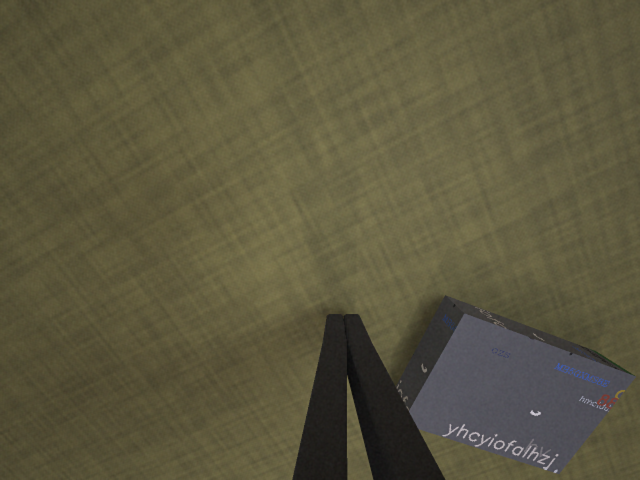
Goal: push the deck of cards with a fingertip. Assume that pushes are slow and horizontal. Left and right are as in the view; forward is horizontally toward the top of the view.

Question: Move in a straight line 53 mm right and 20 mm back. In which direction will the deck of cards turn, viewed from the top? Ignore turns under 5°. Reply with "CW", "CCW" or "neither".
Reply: neither

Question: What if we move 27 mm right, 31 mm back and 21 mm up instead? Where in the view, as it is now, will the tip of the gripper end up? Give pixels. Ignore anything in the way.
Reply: (415, 432)

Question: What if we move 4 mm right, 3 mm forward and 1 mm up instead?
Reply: (353, 326)
